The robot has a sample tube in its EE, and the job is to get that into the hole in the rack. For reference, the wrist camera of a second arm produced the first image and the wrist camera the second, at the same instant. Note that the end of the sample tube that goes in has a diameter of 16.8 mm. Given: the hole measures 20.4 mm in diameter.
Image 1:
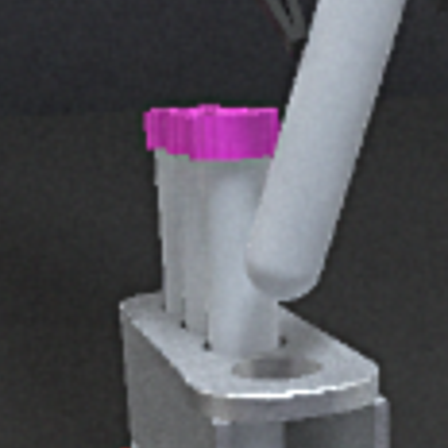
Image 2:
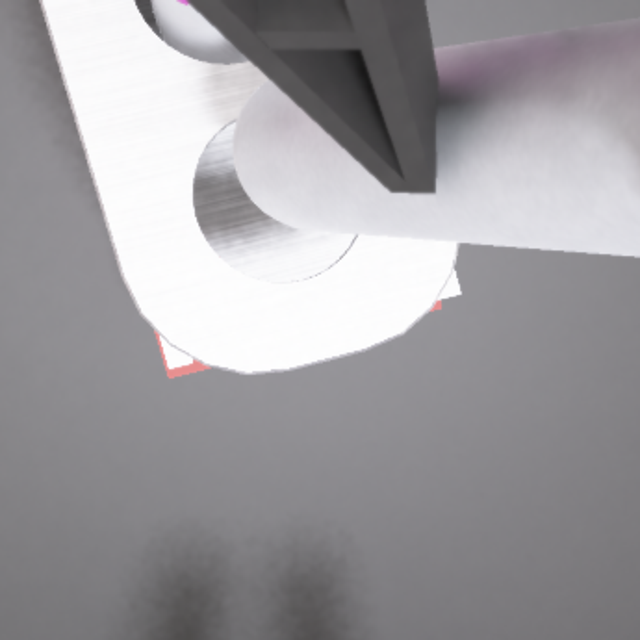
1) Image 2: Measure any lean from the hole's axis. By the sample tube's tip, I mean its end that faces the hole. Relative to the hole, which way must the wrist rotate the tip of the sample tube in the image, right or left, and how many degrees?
Right, 19 degrees

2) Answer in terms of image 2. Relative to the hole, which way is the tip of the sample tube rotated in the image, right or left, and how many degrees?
Left, 19 degrees

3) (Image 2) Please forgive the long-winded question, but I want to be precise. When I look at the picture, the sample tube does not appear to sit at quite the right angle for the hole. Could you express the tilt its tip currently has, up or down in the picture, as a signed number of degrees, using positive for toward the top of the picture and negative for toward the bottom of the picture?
+2°

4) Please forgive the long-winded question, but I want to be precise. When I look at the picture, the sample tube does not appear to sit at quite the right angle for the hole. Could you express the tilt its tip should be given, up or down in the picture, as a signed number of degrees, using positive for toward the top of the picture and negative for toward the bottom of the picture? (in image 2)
-2°

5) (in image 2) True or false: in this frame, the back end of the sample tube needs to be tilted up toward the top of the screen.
True

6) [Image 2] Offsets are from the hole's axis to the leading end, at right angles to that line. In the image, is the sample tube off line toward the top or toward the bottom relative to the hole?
Toward the top
